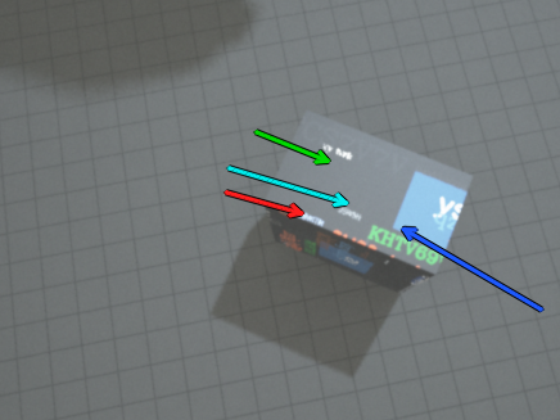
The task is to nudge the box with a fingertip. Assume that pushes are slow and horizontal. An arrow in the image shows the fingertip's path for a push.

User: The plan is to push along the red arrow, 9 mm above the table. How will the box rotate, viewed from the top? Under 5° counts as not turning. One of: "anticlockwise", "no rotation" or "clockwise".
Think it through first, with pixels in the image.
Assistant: The push goes from (226, 192) to (301, 213).
In the image, it goes mostly right.
The center of mass is at (359, 213). Projected to the push's height, it's at (354, 226).
The push's line passes through the center of mass.
Pushing right, through the center of mass, slides it with almost no turn.
Answer: no rotation
